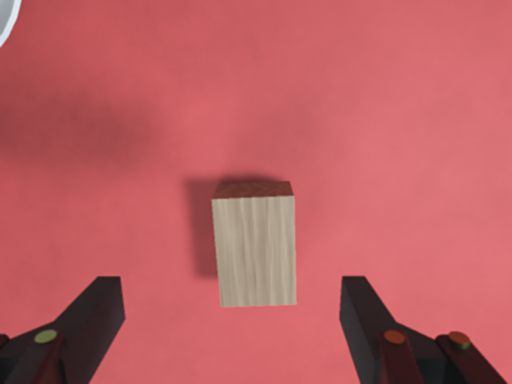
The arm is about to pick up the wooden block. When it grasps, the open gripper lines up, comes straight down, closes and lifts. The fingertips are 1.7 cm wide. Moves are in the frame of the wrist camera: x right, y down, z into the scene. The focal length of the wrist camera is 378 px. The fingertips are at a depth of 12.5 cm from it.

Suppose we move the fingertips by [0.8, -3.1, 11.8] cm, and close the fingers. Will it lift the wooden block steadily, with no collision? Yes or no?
Yes

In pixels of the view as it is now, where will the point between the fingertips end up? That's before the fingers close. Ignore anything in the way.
[255, 197]

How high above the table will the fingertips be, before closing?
1.6 cm
